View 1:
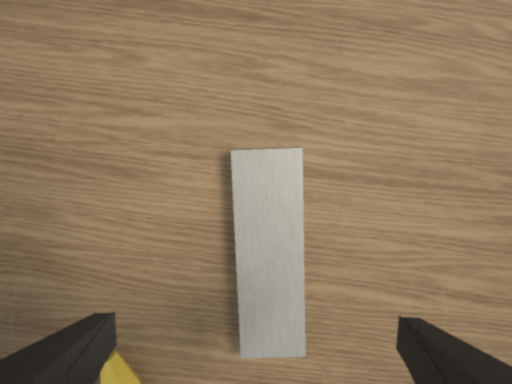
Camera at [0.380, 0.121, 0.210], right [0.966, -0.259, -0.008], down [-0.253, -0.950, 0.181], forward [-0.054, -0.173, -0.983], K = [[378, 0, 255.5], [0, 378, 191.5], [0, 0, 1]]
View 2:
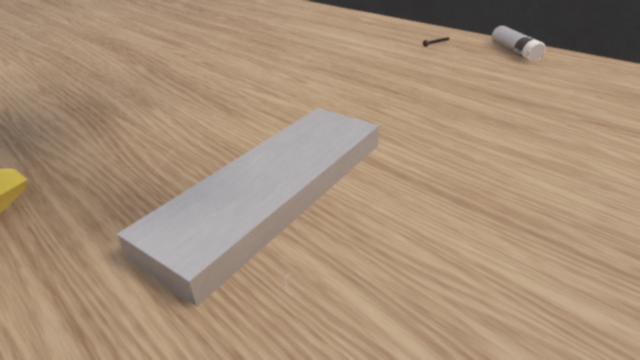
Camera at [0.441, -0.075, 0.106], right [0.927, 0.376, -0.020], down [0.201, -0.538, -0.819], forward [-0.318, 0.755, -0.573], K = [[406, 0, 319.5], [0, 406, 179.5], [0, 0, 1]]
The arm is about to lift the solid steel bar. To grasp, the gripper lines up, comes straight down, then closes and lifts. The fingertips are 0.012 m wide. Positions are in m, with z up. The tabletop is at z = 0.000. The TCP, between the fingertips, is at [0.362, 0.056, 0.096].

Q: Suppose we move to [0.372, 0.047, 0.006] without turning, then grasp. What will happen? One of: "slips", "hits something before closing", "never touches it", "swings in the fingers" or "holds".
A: holds

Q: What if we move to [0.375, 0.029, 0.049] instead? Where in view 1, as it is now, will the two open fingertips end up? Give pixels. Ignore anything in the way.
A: [198, 319] and [399, 322]

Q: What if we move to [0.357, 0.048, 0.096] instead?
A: [108, 352] and [385, 356]

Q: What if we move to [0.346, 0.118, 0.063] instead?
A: [56, 153] and [295, 156]

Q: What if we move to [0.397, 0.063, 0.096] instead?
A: [210, 285] and [499, 289]

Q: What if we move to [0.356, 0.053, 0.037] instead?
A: [150, 272] and [343, 274]
